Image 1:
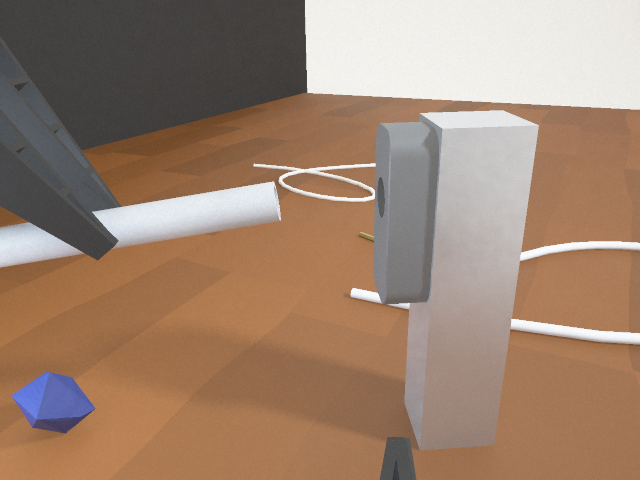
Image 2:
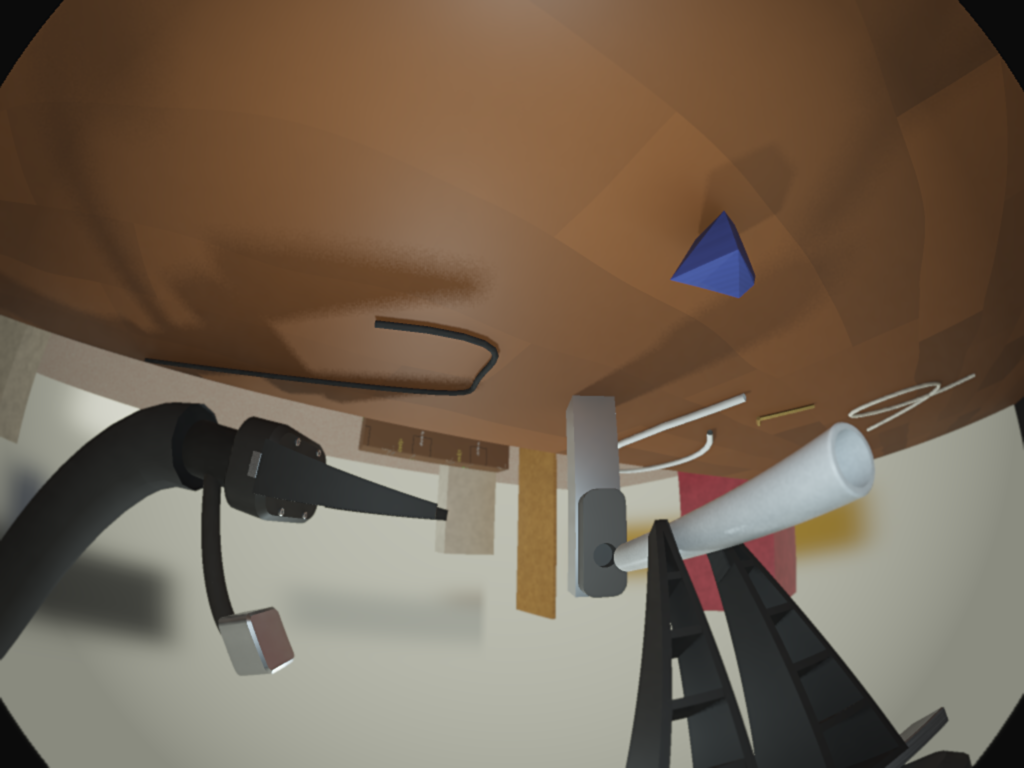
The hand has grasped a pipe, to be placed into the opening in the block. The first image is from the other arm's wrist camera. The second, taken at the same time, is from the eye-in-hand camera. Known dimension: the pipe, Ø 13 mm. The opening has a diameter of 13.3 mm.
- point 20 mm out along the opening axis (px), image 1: (319, 200)
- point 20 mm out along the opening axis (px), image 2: (616, 556)
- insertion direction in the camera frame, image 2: [0.00, 0.38, 0.92]
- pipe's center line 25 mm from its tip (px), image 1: (201, 213)
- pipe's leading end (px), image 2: (627, 556)
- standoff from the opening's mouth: 34 mm
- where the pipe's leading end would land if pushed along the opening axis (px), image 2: (608, 554)
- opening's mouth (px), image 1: (381, 197)

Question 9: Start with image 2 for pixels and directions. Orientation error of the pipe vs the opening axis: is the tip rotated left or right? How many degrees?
left, 1°
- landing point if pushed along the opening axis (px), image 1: (380, 197)

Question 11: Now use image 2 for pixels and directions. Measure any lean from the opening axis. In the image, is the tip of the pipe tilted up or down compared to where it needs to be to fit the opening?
down

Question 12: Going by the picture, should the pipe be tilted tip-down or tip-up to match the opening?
tip-up
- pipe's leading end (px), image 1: (277, 201)
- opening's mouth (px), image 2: (605, 555)
